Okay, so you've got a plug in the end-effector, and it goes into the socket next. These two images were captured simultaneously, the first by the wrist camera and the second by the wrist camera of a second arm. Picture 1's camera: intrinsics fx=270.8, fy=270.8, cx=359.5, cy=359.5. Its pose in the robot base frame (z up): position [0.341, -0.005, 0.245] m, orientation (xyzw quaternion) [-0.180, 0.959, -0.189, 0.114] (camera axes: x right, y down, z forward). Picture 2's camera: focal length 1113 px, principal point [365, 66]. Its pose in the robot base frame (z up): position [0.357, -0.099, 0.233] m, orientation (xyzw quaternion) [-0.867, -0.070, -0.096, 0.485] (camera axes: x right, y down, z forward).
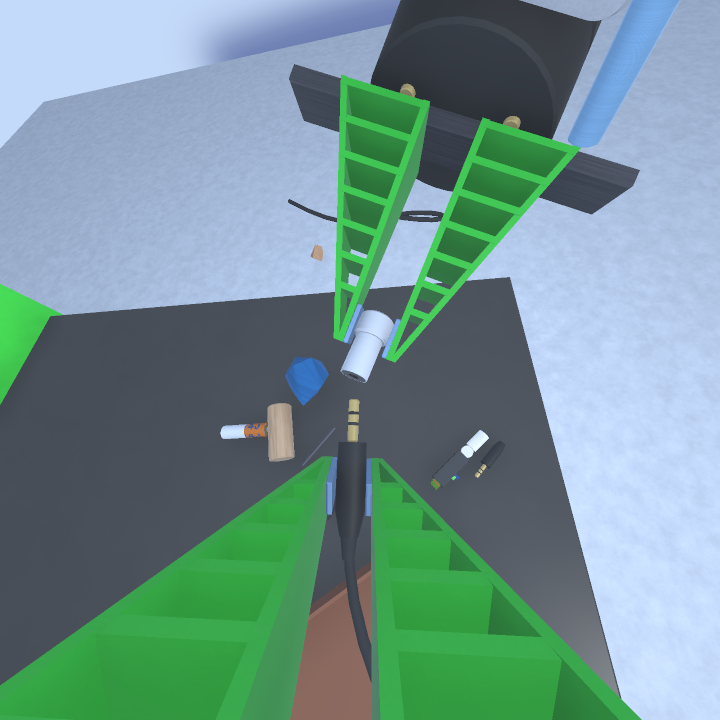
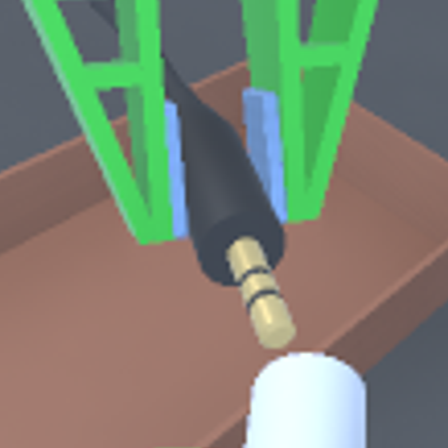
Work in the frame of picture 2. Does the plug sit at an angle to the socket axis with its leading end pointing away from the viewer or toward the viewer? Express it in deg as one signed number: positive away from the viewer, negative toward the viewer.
-3
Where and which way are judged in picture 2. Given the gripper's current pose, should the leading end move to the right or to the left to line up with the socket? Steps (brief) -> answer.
Leading end at [279, 338], socket at [309, 395]
Gap along the axis ≈ 7.3 mm
Pushed straight in, it lands at [271, 396]
Its miss has a component of 37.6 px to the left
Scale that way ≈ 11.35 px/mm
Offset = 37.6 / 11.35 = 3.3 mm
So: right
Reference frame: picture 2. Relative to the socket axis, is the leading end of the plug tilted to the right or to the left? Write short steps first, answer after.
Leading end at [279, 338]
30 mm back along its center line: [209, 167]
If it were straight, that would be at [301, 157]
The difference has a component of 89.9 px to the left
At about 8.58 px/mm, that's 89.9 / 8.58 = 10.5 mm
Its rear end leans asin(10.5 / 30) = 20° that way, so its leading end points to the right
So: right
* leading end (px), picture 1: [354, 399]
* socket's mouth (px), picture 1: [353, 376]
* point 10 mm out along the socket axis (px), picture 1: [342, 402]
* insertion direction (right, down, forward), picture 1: [0.38, -0.88, 0.29]
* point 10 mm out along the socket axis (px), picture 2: [316, 317]
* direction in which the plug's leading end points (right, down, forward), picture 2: [0.33, 0.45, -0.83]
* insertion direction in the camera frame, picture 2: [-0.02, 0.49, -0.87]
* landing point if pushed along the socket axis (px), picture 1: [362, 380]
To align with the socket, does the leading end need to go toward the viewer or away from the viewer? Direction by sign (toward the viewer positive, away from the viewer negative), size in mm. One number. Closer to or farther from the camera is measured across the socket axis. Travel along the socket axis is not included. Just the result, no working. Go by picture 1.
0.0
